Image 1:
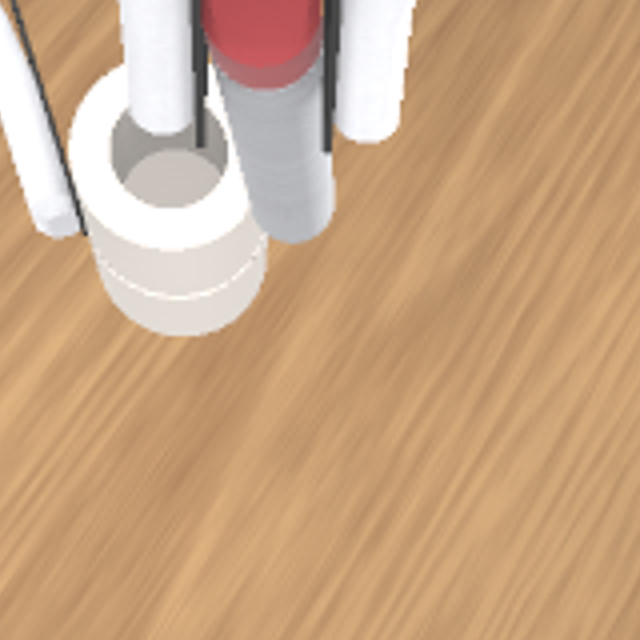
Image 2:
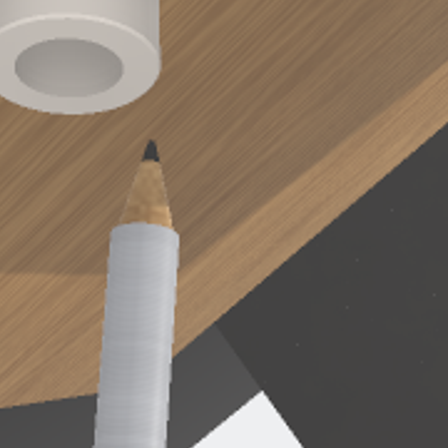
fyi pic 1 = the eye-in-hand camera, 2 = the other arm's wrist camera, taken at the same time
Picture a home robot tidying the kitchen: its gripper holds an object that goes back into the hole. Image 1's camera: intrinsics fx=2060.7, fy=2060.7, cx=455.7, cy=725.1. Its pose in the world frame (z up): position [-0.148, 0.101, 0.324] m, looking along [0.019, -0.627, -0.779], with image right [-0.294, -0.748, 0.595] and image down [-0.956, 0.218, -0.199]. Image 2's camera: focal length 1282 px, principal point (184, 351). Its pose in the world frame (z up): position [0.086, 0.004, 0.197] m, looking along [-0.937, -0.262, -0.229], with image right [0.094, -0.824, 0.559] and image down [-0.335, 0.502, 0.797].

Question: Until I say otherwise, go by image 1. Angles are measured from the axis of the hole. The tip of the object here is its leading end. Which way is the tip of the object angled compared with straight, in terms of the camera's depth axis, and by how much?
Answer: Away from the camera, 6°

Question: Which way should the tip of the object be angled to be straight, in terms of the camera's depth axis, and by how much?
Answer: Toward the camera, 6°

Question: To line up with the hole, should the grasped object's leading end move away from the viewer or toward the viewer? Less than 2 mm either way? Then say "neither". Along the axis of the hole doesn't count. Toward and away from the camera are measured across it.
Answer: Away

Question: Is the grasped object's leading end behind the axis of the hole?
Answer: No

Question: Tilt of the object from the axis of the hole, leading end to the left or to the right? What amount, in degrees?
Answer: 3 degrees right

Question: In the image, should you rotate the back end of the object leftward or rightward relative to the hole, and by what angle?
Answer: Rightward, 3°
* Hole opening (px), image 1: (169, 150)
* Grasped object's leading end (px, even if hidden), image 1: (296, 225)
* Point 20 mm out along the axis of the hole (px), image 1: (161, 93)
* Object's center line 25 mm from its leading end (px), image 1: (289, 181)
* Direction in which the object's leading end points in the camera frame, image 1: [-0.05, -0.05, 1.00]
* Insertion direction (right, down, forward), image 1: [-0.10, 0.05, 0.99]
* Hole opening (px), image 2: (69, 69)
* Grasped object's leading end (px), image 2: (151, 141)
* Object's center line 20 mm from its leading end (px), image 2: (142, 272)
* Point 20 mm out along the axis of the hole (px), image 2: (68, 203)
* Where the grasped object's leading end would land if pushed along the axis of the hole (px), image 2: (151, 123)
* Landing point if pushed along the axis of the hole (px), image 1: (295, 231)

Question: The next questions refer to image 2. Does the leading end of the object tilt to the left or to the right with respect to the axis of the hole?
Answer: Right

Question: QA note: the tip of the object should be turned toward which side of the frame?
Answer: Left

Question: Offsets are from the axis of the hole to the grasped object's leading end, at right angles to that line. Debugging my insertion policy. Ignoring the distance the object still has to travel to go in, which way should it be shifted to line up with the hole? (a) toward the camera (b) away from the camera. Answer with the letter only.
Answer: a

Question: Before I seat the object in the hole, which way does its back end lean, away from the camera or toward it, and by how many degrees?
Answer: Away from the camera, by 4 degrees.

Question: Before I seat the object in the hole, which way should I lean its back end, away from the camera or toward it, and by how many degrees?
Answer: Toward the camera, by 4 degrees.
